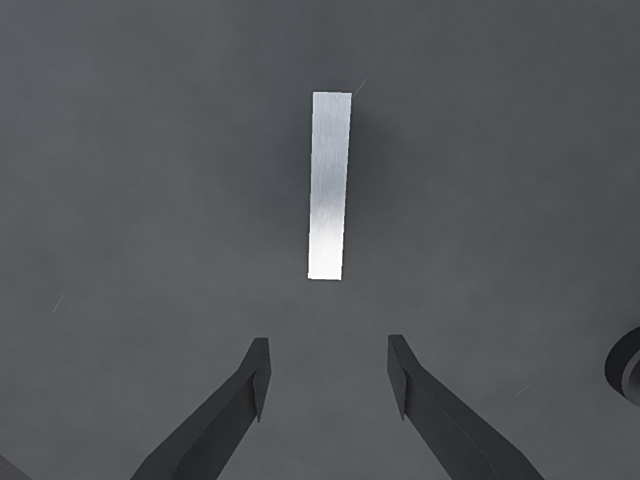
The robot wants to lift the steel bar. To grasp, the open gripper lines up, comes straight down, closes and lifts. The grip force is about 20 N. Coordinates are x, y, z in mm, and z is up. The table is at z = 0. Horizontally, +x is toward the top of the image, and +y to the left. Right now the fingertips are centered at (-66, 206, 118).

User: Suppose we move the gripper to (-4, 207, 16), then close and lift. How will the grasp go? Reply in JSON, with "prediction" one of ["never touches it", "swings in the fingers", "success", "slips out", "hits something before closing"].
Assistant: {"prediction": "success"}

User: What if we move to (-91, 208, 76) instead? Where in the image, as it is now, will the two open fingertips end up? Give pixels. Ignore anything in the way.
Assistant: (280, 346) and (368, 344)

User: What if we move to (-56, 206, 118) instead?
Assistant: (269, 338) and (388, 335)
